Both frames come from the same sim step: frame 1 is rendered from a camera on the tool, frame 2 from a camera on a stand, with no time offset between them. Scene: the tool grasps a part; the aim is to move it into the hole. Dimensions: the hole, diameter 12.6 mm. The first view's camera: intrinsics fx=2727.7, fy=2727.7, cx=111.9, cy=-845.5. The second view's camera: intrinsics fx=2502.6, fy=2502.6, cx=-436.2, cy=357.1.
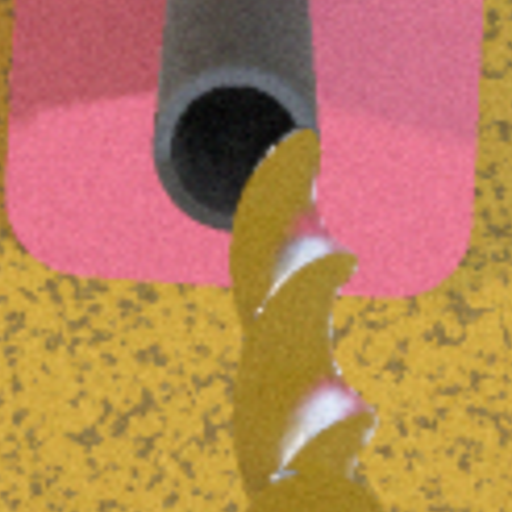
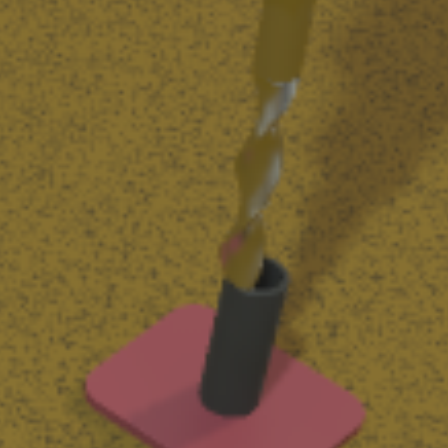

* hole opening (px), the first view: (236, 150)
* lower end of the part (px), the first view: (288, 183)
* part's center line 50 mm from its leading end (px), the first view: (307, 439)
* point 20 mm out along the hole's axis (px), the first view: (235, 231)
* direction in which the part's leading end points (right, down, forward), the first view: [0.04, -0.02, 1.00]
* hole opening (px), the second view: (257, 273)
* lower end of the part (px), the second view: (236, 276)
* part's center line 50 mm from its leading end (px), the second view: (266, 122)
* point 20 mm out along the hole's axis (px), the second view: (271, 214)
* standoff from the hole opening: 0.2 mm
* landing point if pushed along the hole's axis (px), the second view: (236, 277)
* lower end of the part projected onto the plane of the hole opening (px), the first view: (288, 182)
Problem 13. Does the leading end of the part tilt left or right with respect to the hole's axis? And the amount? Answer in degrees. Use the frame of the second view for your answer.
right, 1°
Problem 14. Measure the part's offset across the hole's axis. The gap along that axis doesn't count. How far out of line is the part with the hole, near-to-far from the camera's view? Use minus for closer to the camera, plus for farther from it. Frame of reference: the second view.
-3.1 mm
